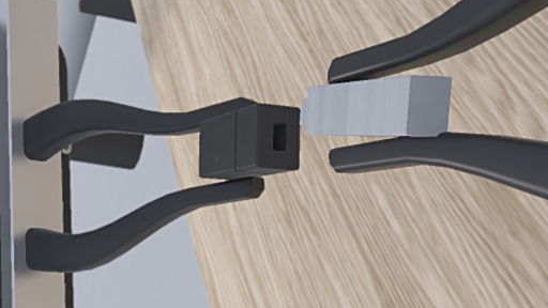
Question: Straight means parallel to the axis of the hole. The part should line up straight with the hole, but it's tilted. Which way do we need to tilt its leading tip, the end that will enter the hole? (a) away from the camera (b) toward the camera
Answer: b

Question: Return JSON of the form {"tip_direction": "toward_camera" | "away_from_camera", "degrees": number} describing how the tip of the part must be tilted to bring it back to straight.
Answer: {"tip_direction": "toward_camera", "degrees": 10.2}

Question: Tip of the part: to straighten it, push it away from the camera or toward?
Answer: Toward

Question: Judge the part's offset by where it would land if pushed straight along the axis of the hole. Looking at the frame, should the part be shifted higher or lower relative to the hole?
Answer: Lower

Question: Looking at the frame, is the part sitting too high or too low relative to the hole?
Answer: Too high

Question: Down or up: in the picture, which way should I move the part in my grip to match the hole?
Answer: down

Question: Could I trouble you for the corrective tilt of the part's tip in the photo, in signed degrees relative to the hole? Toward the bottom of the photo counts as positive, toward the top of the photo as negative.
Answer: +6.1°

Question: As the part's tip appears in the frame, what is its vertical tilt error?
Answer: Tip tilted up
